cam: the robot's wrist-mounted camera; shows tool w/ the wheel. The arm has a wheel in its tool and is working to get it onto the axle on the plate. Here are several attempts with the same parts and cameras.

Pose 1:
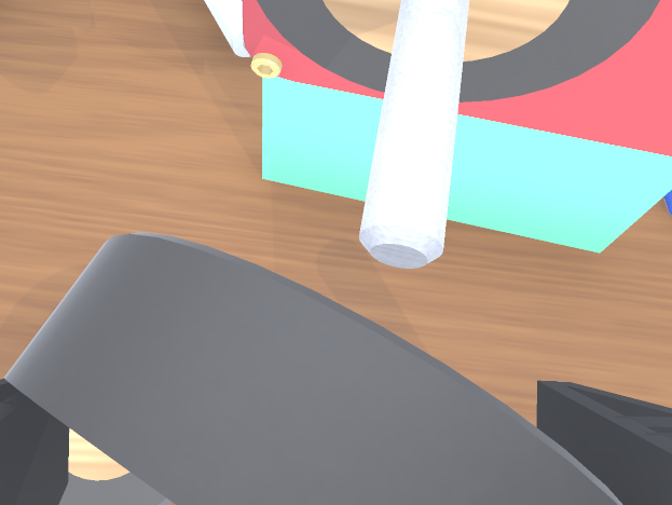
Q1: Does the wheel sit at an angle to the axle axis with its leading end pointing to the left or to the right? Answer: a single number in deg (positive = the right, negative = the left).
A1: 16.4
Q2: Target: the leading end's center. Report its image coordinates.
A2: (339, 399)
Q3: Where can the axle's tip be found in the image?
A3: (398, 256)

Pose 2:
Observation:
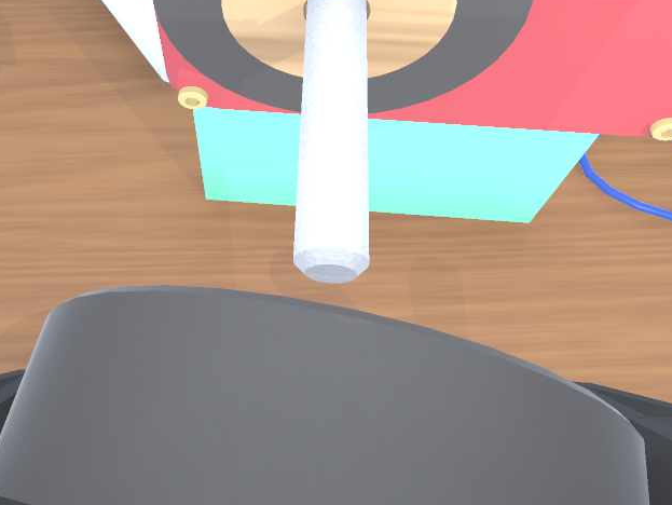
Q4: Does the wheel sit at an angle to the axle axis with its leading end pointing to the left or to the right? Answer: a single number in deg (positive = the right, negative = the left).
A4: 7.8
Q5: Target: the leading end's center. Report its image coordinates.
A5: (322, 394)
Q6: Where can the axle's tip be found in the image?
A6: (330, 274)

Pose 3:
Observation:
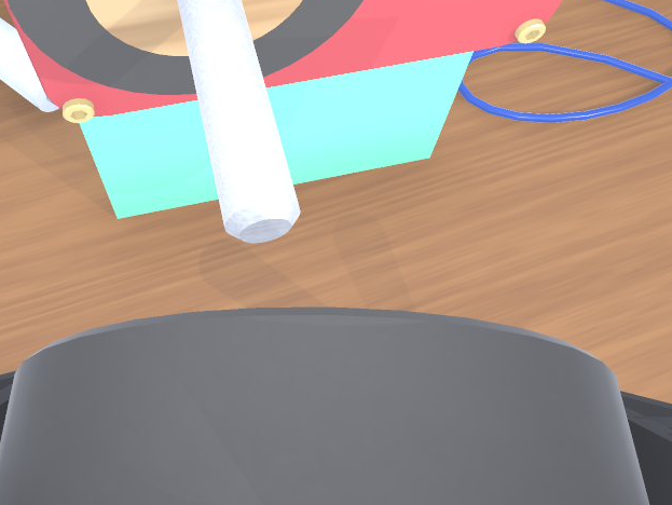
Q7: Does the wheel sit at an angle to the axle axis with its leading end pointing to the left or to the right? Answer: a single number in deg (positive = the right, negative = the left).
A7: 13.5
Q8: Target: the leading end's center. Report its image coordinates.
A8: (307, 393)
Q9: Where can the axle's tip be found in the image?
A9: (265, 231)

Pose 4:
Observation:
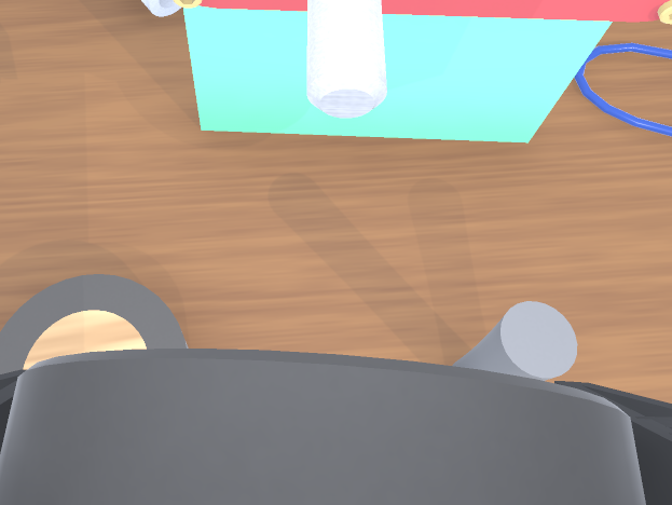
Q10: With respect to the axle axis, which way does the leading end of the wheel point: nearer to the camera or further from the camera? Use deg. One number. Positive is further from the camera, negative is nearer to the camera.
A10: -2.2
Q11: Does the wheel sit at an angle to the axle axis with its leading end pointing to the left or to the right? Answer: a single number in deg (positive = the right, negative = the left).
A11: 1.7
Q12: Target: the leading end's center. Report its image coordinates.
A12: (311, 403)
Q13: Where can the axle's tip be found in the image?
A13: (346, 104)

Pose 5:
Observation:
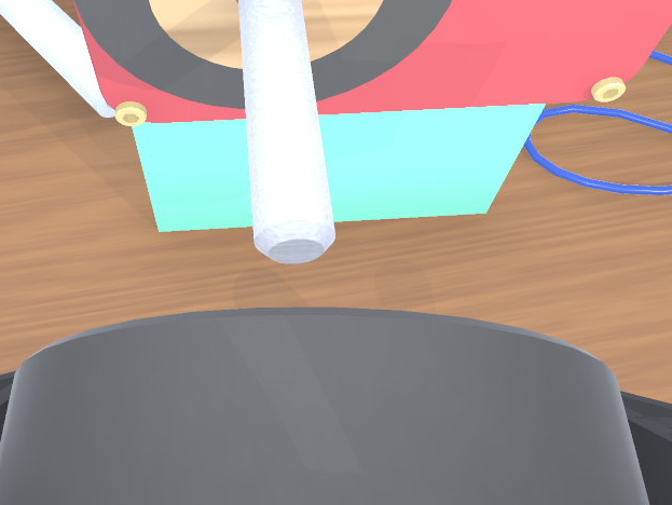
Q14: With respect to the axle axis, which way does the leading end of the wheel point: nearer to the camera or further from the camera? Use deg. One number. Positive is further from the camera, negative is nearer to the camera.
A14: -3.0
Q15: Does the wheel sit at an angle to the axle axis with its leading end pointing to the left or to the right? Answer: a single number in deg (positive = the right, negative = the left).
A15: 5.1
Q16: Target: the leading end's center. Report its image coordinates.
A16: (307, 393)
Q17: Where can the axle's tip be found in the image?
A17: (296, 251)

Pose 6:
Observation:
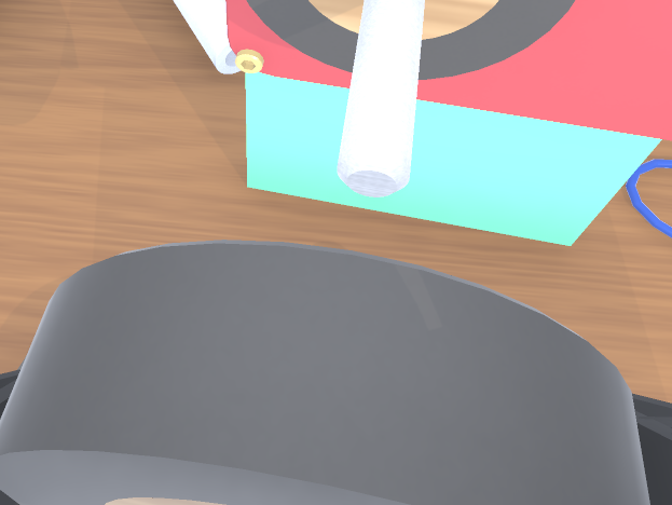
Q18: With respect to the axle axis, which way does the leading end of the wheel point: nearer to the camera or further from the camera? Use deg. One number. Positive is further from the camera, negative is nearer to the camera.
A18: 3.5
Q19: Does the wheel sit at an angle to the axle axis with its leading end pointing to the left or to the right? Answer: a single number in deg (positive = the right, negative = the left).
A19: -1.3
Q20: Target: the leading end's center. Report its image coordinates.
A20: (319, 382)
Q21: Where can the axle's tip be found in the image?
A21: (371, 184)
